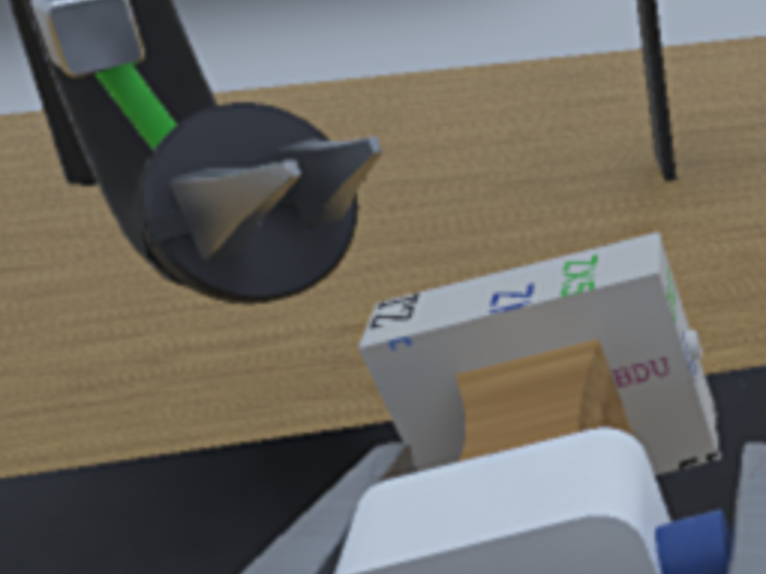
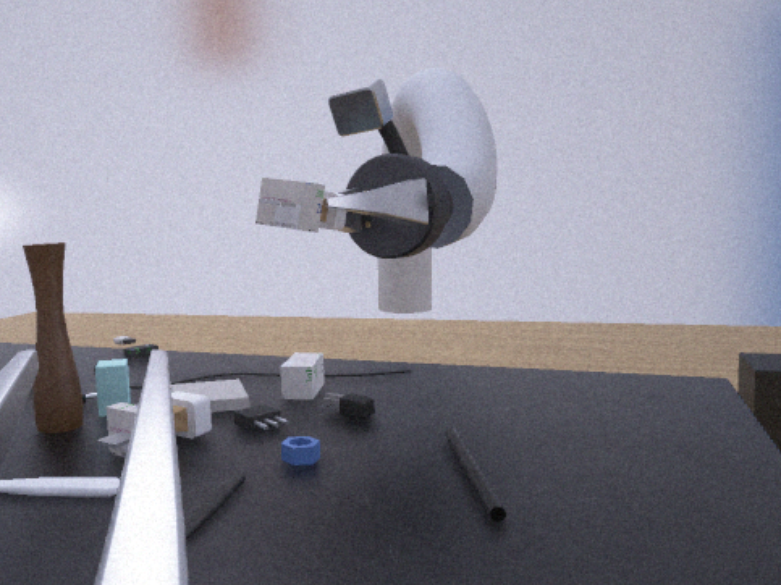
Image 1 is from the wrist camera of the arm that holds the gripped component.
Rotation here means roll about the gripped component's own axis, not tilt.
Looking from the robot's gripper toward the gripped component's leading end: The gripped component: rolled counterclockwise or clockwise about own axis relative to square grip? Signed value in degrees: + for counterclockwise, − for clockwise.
+12.6
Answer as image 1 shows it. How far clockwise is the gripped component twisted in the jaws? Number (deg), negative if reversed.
-12.6
